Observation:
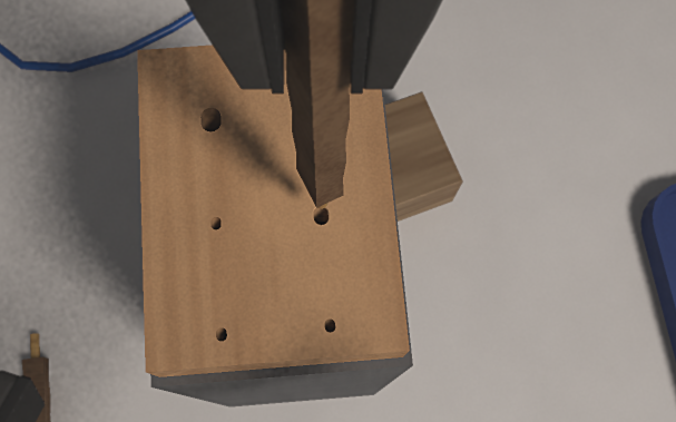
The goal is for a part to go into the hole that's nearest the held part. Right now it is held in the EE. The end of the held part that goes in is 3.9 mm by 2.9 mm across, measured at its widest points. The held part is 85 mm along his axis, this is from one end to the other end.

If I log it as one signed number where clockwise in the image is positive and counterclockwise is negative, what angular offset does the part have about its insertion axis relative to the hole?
-21.7°
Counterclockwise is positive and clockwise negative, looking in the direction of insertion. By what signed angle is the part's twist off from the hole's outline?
+21.7°
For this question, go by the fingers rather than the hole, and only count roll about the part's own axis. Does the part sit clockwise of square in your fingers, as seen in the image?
No
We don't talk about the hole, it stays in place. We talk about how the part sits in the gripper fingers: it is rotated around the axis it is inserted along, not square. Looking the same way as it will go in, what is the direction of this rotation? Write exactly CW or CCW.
CCW
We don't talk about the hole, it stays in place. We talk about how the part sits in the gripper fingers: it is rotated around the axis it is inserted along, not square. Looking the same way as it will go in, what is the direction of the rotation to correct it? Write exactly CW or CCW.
CW
